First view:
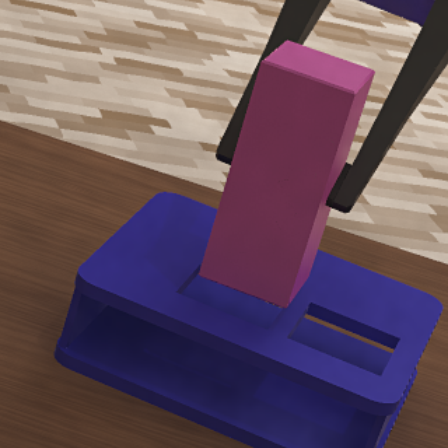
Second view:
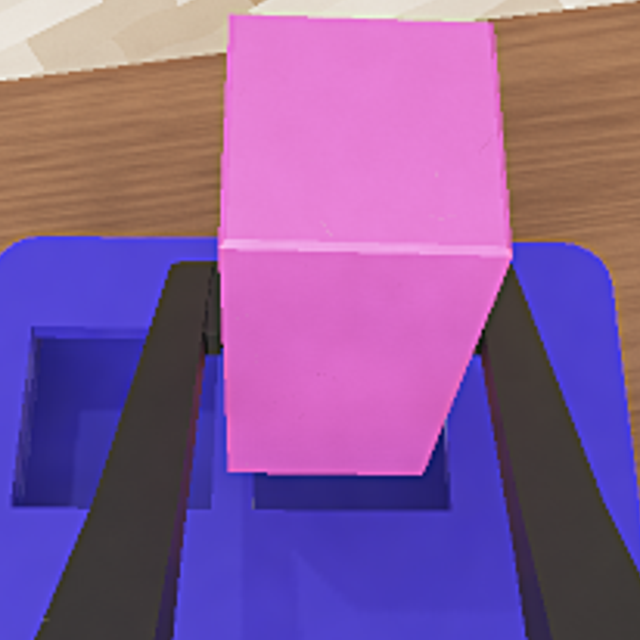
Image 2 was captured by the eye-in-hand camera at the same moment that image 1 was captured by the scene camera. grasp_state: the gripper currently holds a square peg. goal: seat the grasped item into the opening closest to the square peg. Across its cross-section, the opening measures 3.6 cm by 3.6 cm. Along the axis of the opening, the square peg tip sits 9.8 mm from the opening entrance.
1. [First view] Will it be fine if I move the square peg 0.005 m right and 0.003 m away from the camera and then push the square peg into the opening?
No. That move goes the wrong way. Shift the square peg 0.005 m left and 0.003 m away from the camera. Then push it straight in.
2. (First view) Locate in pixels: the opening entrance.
[235, 293]
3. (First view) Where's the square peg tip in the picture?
[254, 277]
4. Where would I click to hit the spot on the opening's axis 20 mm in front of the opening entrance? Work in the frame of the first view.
[251, 246]
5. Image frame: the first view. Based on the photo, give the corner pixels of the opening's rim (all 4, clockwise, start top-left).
[204, 259], [292, 294], [267, 329], [175, 292]
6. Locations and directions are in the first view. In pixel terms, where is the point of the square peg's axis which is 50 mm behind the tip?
[292, 153]
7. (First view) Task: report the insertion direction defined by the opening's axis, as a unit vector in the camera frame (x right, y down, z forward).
[-0.27, 0.86, 0.44]
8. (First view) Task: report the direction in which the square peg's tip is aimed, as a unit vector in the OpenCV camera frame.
[-0.24, 0.87, 0.42]
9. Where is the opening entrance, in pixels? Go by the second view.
[350, 417]
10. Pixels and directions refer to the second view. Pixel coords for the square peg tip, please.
[325, 385]
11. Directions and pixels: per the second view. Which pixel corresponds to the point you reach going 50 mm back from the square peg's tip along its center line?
[344, 255]
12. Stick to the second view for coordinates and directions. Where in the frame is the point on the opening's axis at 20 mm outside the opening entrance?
[356, 374]
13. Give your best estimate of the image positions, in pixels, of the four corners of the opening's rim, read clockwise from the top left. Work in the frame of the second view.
[256, 328], [442, 330], [451, 511], [252, 510]
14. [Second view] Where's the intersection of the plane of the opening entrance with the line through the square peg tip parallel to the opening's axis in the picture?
[323, 405]
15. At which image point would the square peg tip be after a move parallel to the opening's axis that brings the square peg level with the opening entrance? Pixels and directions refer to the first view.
[246, 300]
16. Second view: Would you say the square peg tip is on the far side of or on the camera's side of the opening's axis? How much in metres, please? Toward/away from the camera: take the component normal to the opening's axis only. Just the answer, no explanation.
Far side, 0.002 m
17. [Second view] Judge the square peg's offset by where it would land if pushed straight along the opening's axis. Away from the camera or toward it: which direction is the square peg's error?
Away from the camera.
